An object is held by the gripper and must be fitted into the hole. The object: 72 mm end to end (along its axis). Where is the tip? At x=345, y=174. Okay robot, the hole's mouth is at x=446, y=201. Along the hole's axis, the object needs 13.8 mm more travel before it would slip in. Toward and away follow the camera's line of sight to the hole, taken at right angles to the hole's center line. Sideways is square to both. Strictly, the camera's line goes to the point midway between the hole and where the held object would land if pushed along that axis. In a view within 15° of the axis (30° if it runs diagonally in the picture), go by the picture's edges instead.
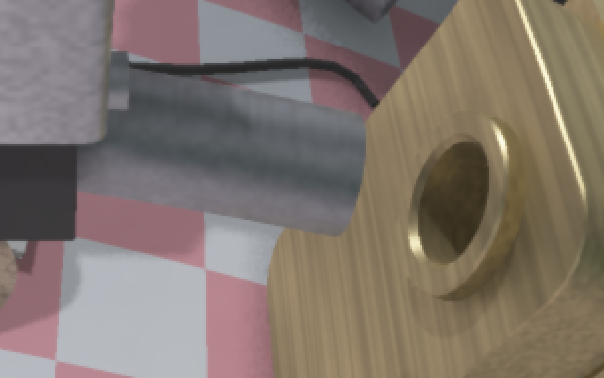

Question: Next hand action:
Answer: Tilt the object's back end 4° up in the image and 11° towards the camera, pivoting on its tip. Move the object 0.7 mm up in the image and 1.3 mm towards the camera. Then slide it straight in.
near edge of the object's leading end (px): x=362, y=181
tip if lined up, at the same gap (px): x=351, y=171
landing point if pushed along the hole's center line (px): x=440, y=204
